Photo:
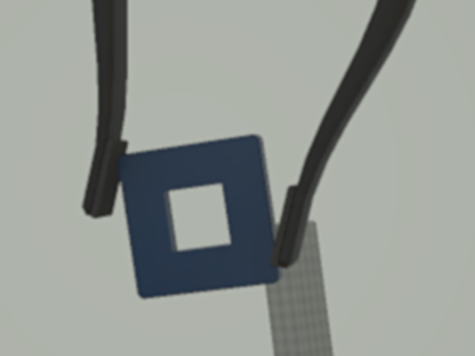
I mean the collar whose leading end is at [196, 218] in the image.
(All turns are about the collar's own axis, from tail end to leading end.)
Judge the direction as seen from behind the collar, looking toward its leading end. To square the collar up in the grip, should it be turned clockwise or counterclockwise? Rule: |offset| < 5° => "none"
counterclockwise
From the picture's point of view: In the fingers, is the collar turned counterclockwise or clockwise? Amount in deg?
22° counterclockwise
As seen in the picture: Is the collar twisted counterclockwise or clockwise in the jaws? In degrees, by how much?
22° counterclockwise
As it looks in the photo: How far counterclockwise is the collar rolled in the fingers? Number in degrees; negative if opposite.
22
